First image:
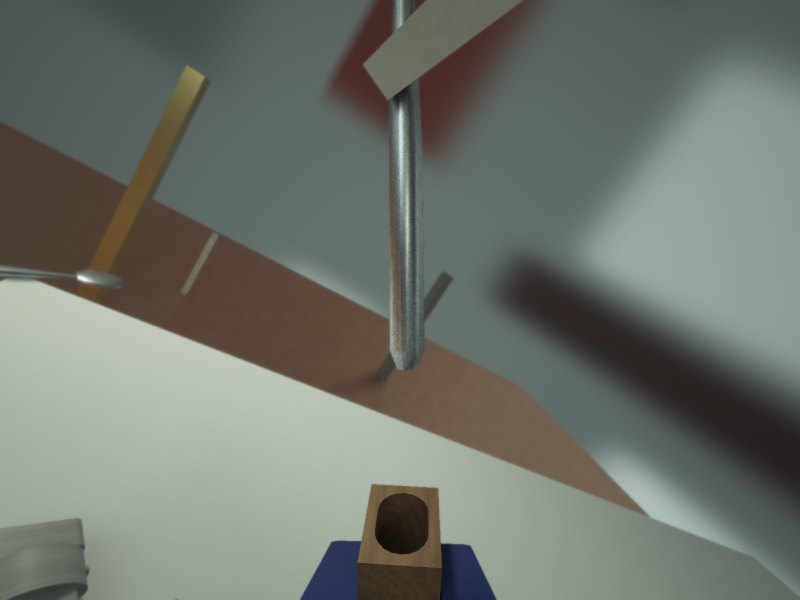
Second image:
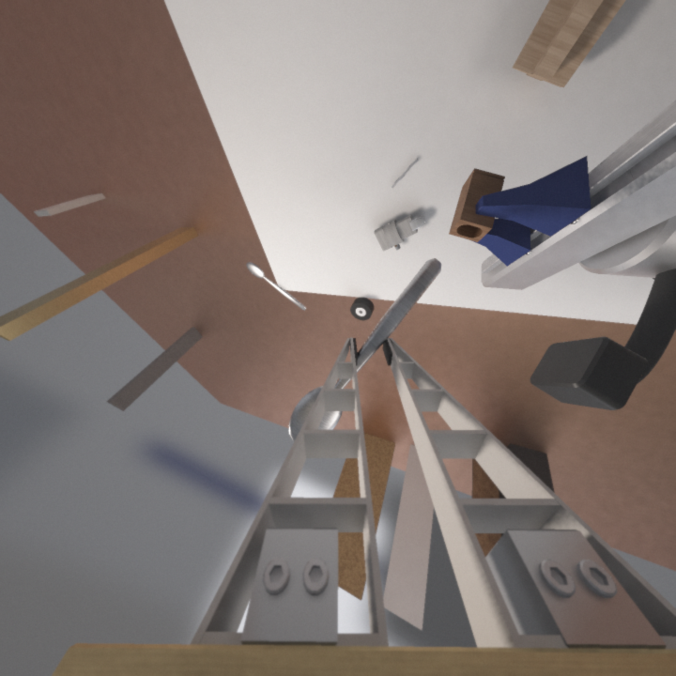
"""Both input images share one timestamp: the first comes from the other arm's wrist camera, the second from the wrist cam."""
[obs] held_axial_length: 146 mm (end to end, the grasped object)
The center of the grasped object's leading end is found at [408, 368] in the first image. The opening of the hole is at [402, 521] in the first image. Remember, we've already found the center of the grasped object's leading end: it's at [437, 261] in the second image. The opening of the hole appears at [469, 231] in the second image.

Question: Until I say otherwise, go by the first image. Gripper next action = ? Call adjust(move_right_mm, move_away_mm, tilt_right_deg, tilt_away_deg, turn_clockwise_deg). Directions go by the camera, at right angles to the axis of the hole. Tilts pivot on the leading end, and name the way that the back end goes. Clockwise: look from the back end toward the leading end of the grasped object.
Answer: adjust(-0.1, -14.5, 3, -20, -12)

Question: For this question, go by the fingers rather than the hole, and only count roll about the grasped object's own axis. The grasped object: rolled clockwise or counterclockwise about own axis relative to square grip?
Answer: Clockwise
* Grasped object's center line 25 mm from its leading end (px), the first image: [407, 256]
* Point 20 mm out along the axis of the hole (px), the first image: [405, 436]
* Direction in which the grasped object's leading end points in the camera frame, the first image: [0.01, 1.00, -0.07]
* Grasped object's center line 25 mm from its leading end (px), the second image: [414, 291]
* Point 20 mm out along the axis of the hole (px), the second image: [461, 258]
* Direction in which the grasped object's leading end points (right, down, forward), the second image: [0.62, -0.78, 0.06]
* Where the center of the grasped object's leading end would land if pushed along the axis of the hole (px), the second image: [447, 225]
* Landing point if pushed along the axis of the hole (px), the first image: [404, 473]

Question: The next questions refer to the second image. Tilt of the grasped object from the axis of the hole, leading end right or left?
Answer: Right

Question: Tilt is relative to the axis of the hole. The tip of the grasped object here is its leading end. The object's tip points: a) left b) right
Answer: b
